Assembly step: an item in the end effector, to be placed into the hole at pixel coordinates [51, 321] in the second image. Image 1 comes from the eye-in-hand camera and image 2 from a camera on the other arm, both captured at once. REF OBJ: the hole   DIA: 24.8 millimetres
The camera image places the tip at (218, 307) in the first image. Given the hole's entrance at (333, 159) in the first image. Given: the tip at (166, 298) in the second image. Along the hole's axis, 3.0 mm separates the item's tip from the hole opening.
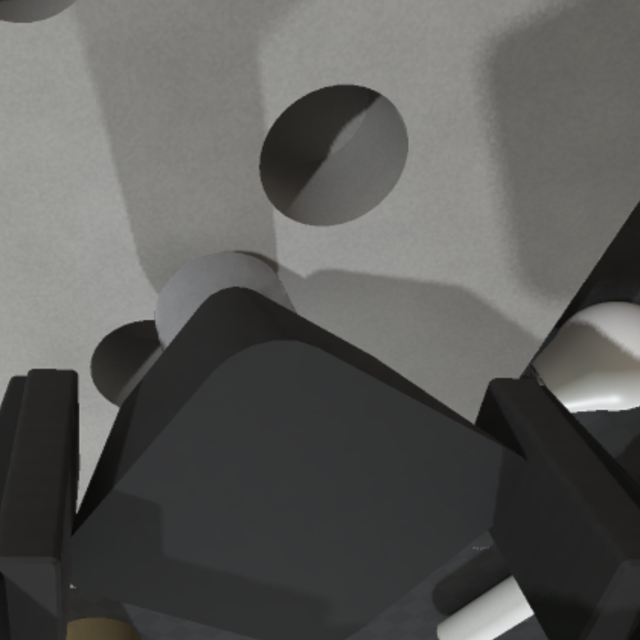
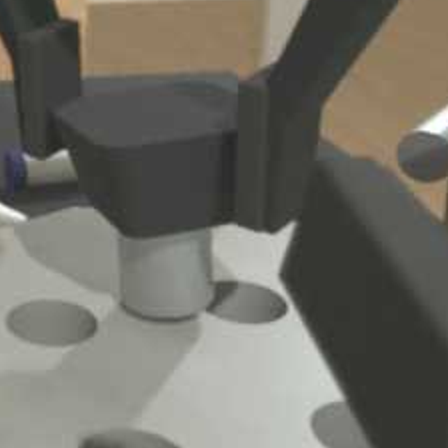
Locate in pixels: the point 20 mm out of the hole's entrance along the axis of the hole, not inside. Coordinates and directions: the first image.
(361, 217)

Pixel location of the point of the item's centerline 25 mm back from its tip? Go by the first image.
(250, 392)

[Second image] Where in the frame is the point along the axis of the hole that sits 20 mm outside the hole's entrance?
(53, 254)

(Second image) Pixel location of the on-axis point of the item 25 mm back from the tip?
(162, 212)

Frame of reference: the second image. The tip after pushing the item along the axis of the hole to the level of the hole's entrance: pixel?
(166, 308)

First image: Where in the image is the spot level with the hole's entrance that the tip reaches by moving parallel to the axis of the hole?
(217, 298)

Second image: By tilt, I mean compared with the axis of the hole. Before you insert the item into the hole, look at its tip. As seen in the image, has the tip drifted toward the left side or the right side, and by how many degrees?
The right side, 6 degrees

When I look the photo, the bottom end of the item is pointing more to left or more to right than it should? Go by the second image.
right

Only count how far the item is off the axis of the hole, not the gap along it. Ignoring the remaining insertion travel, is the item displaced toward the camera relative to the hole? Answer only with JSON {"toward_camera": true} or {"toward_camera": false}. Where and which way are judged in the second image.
{"toward_camera": false}

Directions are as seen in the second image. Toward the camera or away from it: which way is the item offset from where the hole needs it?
Away

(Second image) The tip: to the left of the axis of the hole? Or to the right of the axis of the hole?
Right

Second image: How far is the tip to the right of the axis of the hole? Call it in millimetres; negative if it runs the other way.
30.2

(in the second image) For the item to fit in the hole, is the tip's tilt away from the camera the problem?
No

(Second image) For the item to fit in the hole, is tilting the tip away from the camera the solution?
Yes

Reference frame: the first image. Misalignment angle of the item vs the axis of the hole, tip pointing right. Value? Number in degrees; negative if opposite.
-6

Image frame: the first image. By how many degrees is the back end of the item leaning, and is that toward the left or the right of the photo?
6°, toward the right.
